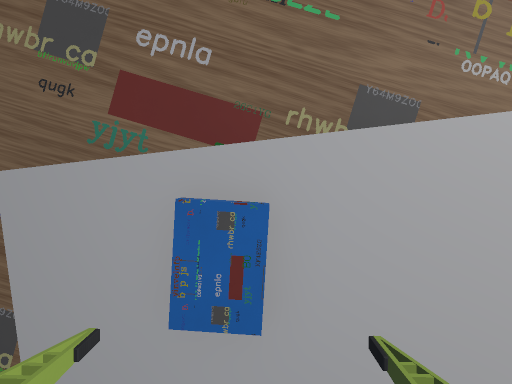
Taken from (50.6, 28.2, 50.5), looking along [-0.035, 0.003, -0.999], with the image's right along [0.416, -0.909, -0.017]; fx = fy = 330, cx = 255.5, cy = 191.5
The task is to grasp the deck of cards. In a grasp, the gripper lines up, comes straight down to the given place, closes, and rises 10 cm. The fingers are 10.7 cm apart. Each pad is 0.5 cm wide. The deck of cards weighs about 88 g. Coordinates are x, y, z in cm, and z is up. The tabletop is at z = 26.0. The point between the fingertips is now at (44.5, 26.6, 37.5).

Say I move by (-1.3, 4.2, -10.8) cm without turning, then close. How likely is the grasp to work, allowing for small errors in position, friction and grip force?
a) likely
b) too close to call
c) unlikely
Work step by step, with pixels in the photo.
Open fingertips: (113, 257) and (260, 261)
Their height above the table: 0.7 cm
Way in: a finger hits the deck of cards at (262, 261).
Answer: c
